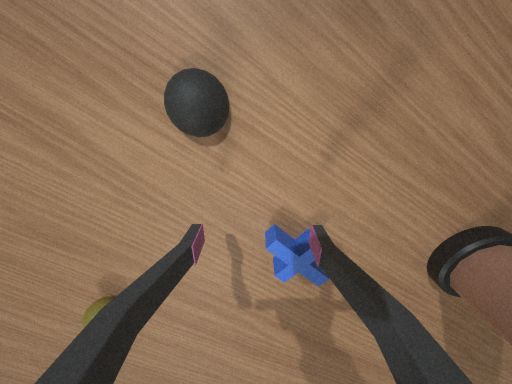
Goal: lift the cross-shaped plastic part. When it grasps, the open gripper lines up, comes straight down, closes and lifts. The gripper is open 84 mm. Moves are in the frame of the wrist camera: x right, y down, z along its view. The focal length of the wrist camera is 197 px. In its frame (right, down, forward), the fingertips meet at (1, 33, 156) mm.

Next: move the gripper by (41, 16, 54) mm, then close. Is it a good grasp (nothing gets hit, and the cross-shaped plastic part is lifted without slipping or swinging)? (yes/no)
yes
